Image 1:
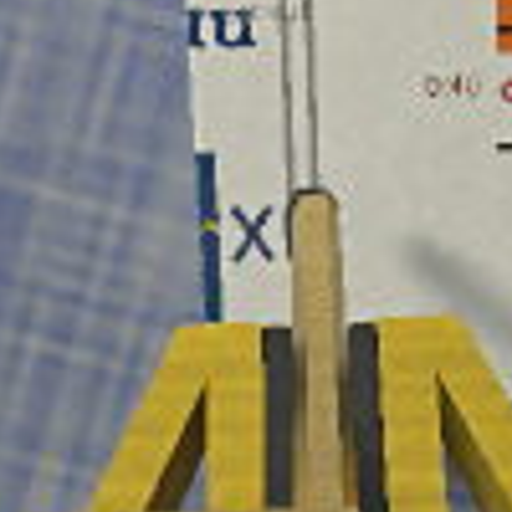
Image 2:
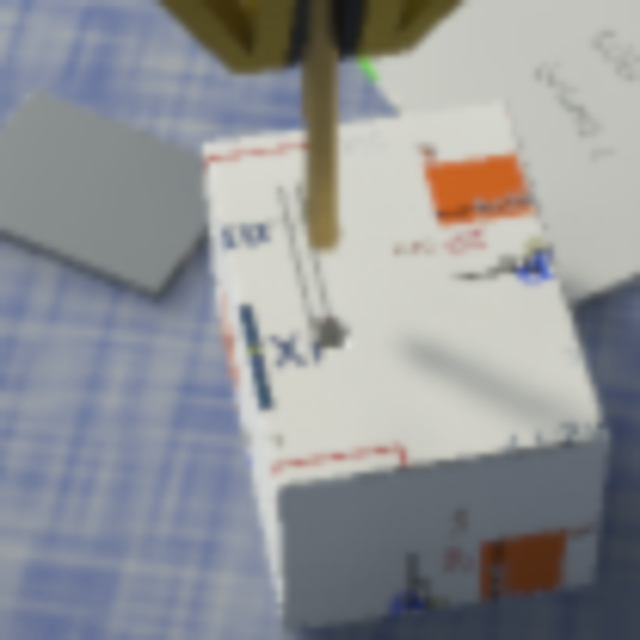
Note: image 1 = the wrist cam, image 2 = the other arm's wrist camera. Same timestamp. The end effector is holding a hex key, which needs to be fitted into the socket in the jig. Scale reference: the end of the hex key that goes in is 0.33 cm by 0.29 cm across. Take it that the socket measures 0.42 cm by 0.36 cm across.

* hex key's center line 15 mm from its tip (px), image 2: (321,128)
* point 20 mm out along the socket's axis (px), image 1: (316,330)
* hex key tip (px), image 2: (323,242)
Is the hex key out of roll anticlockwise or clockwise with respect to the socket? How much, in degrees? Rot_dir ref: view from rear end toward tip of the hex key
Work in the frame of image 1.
Unclear from this view: probably between 6 degrees clockwise and 23 degrees anticlockwise. A closer look or another angle would help.
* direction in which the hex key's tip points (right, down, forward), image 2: [-0.01, 0.56, 0.83]
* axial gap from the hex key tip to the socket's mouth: 9 mm
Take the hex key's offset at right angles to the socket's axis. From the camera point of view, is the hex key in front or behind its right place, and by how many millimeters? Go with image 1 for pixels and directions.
In front, 4 mm
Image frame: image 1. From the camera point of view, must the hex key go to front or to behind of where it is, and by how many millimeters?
To behind, 4 mm
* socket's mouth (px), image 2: (330,332)
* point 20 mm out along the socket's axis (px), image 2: (326,188)
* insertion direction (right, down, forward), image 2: [-0.01, 0.55, 0.83]
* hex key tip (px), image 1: (315,212)
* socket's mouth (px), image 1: (314,213)
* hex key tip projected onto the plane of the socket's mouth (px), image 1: (314,166)
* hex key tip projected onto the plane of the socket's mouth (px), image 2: (325,304)
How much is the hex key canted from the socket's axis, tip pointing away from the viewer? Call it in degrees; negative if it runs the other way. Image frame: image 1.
0
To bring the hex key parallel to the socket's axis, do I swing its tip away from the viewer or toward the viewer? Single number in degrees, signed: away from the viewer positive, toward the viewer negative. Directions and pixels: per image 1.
0
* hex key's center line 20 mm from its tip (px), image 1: (319,335)
